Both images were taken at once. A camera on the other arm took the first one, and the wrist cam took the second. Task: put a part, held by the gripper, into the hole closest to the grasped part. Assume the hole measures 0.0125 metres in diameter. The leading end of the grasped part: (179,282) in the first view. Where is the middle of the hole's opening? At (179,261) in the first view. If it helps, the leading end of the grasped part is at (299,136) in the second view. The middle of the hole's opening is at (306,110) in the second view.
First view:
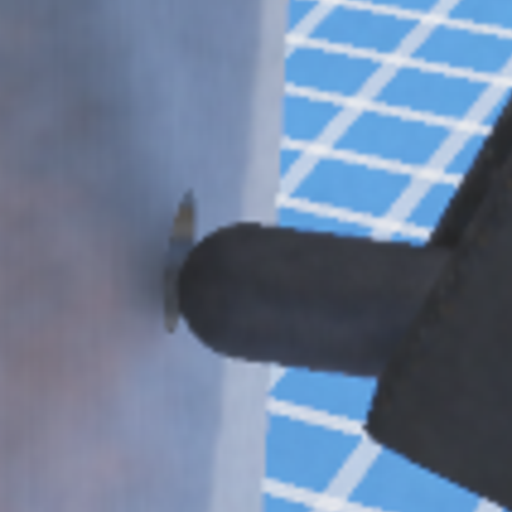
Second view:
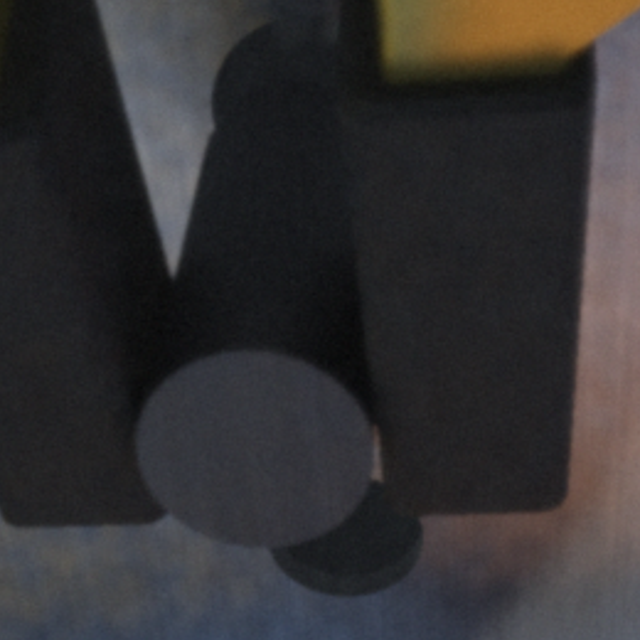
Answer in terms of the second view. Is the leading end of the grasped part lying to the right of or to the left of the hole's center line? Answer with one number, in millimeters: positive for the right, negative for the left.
0
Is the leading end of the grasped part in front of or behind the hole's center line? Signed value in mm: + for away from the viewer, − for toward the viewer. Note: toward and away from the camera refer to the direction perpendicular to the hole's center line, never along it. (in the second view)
2
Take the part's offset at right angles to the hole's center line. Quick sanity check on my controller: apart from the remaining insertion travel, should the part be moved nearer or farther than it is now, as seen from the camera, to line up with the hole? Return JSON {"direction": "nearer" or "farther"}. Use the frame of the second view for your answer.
{"direction": "nearer"}
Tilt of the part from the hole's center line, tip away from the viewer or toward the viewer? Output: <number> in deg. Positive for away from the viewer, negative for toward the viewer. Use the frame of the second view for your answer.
0.6
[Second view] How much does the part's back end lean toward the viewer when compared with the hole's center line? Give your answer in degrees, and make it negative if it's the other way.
0.6
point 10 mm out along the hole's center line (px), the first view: (297,278)
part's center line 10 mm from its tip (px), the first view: (297,298)
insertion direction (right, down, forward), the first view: [-0.93, -0.12, 0.34]
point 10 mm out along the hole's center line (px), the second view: (295,180)
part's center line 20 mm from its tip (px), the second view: (278,288)
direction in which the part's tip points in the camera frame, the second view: [0.07, -0.65, 0.76]
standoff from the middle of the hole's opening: 0 mm
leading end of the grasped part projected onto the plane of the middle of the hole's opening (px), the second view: (299,135)
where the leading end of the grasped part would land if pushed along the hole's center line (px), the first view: (177,282)
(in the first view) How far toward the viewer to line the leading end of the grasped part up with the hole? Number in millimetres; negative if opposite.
0
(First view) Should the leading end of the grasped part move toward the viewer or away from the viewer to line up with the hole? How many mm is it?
0 mm
